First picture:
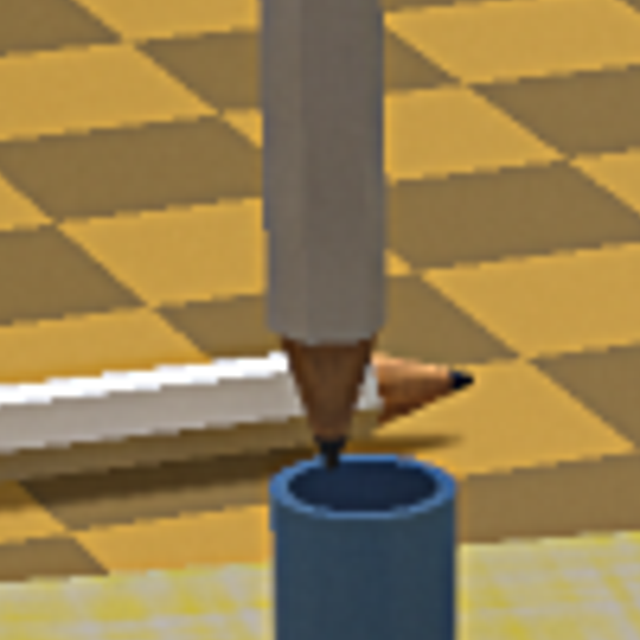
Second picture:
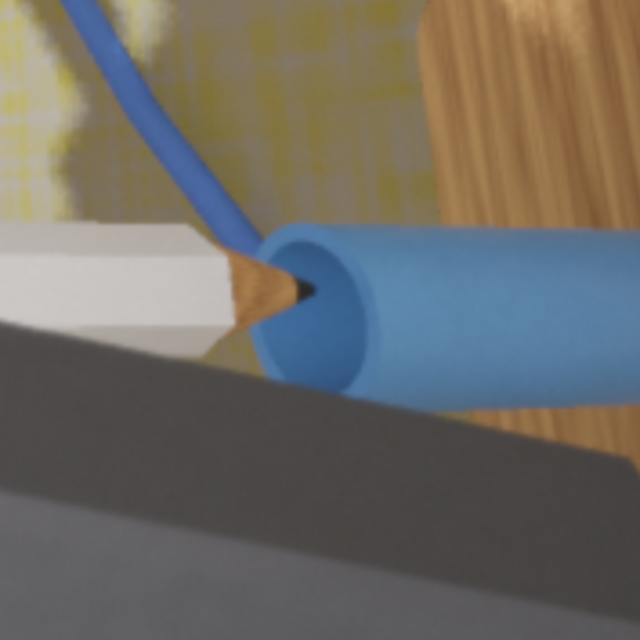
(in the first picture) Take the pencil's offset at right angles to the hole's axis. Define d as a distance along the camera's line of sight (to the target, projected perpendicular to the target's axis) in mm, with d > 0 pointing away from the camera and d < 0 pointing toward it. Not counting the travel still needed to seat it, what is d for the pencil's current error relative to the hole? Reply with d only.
1.3
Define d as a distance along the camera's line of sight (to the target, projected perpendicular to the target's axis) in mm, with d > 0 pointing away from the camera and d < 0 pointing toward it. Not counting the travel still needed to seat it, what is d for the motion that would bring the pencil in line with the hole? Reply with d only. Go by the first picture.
-1.3
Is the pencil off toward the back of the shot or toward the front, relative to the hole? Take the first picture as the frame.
Toward the back
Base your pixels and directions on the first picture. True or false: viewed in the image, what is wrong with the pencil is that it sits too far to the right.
False
